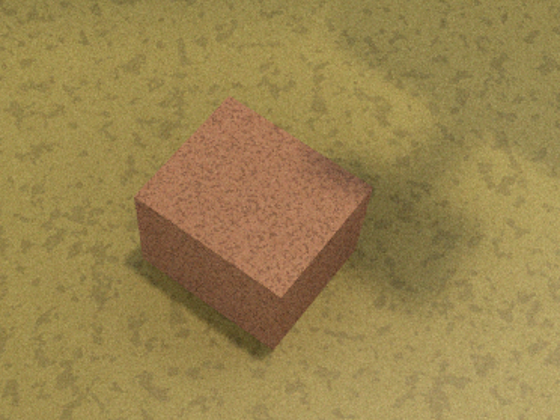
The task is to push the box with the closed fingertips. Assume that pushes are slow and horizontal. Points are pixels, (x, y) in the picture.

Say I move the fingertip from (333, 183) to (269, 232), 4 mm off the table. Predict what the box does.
It slides along with almost no turn.
